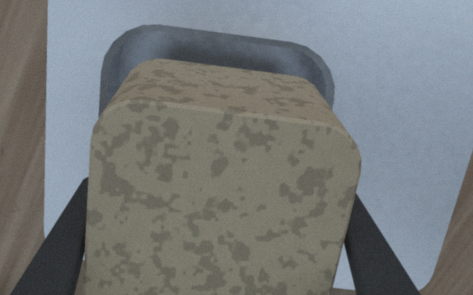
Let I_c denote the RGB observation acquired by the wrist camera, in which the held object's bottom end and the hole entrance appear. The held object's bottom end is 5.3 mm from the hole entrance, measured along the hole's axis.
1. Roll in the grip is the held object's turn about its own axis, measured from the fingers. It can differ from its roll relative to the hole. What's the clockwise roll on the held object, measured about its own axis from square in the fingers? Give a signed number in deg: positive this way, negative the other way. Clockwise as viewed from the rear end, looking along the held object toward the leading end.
7

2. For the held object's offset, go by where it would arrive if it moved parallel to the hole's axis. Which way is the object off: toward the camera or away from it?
Away from the camera, 2.7 mm.

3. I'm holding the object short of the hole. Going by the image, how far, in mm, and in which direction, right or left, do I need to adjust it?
1.5 mm, left

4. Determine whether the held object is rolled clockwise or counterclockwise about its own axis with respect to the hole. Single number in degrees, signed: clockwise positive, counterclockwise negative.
0
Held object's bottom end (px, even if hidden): (215, 162)
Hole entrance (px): (210, 146)
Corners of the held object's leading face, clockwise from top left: (128, 56), (327, 82), (291, 254), (115, 234)
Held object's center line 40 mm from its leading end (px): (215, 227)
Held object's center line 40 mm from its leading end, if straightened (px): (215, 228)
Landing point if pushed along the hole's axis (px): (215, 155)
